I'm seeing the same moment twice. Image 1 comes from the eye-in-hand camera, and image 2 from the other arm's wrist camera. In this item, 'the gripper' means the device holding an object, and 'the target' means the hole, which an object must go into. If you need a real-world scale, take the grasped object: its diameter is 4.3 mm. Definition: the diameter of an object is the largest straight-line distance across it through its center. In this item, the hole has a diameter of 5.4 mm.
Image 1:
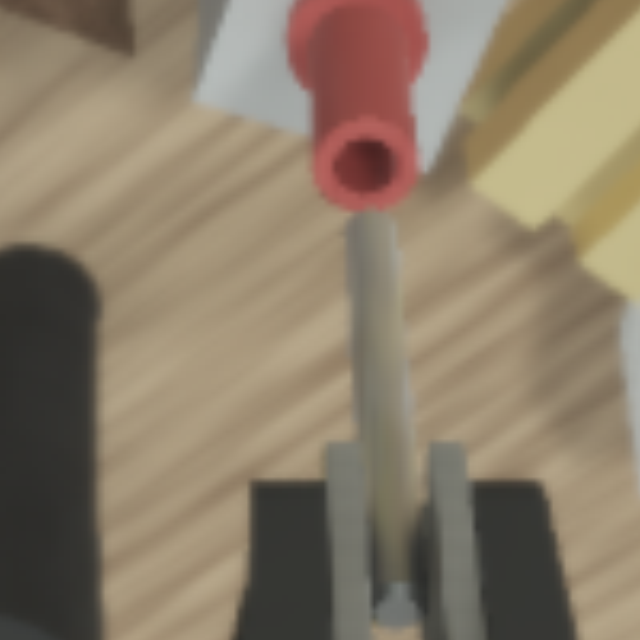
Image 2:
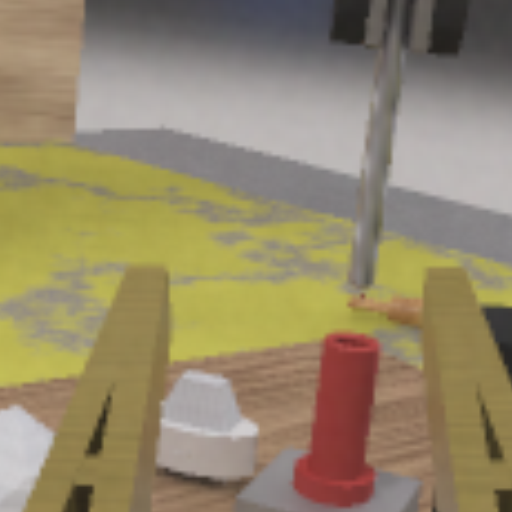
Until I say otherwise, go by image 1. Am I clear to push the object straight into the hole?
Yes. It's lined up and straight, so slide it straight in.
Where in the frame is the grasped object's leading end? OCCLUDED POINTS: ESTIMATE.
(369, 226)
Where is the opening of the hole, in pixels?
(365, 169)
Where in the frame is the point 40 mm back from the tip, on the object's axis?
(392, 549)
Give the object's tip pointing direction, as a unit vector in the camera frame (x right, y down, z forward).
[0.00, -0.63, 0.78]
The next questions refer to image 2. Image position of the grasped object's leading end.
(360, 285)
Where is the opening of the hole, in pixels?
(352, 340)
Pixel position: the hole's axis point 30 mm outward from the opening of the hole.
(378, 153)
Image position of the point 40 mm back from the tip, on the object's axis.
(395, 28)
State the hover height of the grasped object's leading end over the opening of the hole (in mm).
9 mm
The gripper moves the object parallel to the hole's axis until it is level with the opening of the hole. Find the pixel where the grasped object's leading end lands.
(352, 340)
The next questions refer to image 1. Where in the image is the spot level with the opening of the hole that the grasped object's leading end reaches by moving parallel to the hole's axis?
(365, 169)
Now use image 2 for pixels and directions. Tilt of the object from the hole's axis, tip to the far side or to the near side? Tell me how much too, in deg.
0 deg
